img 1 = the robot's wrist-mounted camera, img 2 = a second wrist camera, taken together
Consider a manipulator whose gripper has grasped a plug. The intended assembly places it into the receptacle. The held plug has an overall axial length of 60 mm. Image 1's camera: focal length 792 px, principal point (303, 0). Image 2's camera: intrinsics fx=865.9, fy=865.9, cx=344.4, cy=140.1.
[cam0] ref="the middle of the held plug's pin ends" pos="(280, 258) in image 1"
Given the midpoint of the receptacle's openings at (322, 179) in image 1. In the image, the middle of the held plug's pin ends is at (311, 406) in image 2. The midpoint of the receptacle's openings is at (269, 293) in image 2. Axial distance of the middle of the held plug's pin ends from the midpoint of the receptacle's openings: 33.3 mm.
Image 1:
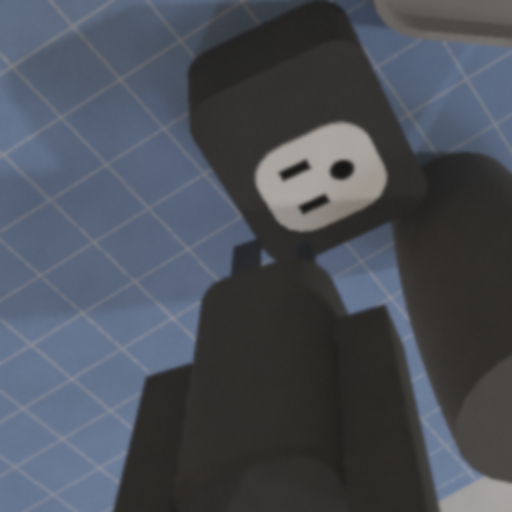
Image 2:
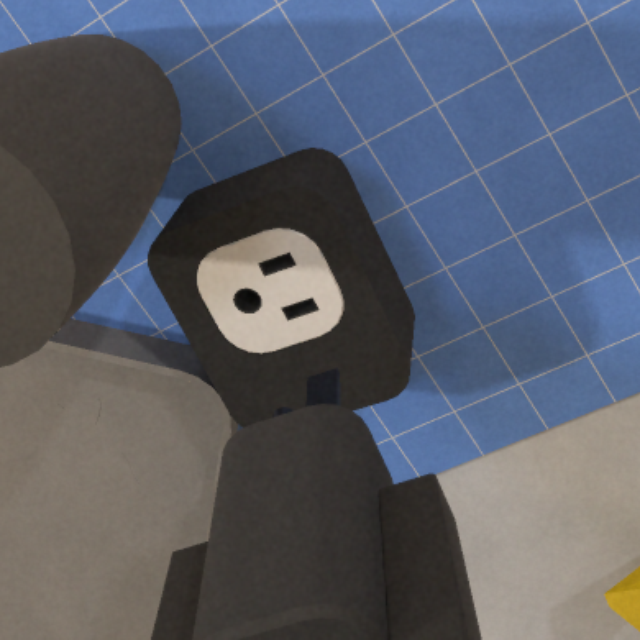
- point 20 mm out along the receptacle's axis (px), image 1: (336, 229)
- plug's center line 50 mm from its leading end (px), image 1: (276, 467)
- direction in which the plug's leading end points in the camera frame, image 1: [-0.02, -0.38, 0.92]
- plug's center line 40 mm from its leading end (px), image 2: (306, 574)
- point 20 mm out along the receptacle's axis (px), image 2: (250, 341)
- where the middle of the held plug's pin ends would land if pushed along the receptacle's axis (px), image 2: (333, 317)
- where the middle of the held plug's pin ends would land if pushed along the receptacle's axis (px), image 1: (264, 168)

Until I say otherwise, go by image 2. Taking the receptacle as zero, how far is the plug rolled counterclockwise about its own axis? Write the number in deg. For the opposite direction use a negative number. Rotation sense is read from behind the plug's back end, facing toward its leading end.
-4

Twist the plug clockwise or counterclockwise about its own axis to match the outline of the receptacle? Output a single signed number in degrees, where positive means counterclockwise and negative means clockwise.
4

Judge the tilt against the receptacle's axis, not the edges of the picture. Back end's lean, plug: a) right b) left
a

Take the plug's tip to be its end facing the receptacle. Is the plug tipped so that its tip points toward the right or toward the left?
Its tip points toward the left.

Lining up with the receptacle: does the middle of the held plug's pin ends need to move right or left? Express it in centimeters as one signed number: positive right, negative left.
-1.62

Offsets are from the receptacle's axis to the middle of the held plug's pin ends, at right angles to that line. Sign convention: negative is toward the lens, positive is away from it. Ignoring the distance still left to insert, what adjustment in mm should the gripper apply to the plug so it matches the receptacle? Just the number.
-0.7

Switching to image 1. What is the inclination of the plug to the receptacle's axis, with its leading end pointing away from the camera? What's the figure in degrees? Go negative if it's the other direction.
3
